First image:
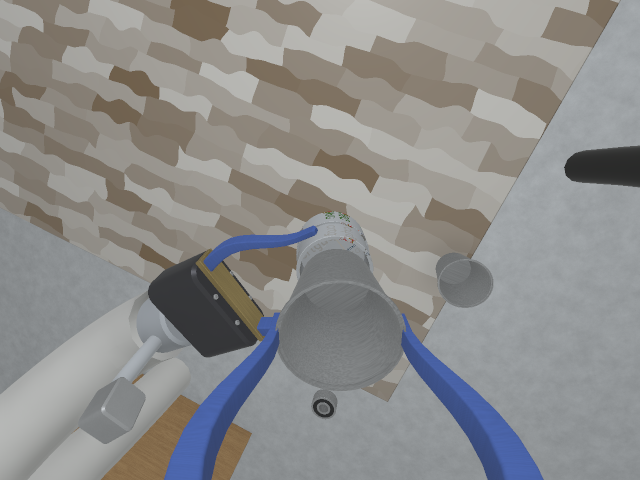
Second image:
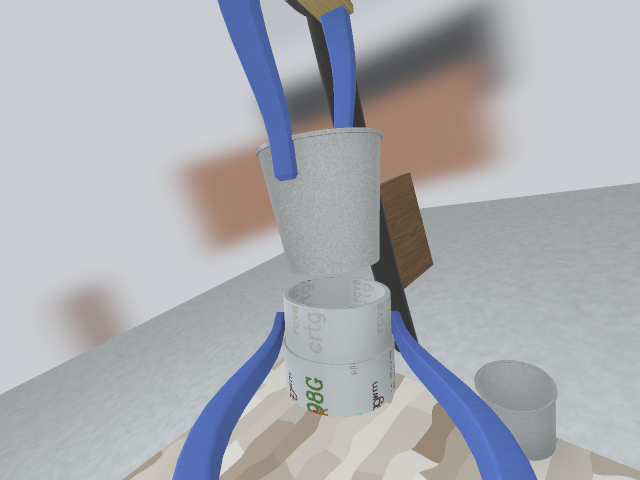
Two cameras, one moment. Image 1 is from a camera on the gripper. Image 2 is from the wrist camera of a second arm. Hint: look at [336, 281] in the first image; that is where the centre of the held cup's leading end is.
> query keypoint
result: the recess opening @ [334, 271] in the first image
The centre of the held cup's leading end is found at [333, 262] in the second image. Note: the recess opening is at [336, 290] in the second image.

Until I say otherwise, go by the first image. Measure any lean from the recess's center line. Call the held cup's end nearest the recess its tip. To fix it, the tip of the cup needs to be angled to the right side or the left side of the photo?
It needs to be angled to the left side.
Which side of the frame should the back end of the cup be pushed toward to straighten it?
Right
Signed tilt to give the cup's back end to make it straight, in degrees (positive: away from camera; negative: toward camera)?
+4°
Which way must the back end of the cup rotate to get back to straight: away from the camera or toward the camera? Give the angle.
Away from the camera, 4°
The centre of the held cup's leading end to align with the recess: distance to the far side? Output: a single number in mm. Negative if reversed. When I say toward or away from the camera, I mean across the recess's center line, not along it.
+0.9
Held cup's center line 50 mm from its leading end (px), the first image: [338, 321]
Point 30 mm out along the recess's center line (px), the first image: [337, 292]
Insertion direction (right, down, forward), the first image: [0.00, -0.38, 0.92]
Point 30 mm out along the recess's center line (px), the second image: [333, 239]
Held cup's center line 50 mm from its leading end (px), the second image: [322, 175]
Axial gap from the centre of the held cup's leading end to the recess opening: 16.2 mm
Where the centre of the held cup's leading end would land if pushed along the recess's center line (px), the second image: [334, 290]
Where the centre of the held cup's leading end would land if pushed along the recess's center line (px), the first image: [334, 270]
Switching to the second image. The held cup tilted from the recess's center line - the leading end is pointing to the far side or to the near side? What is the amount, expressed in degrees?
0°
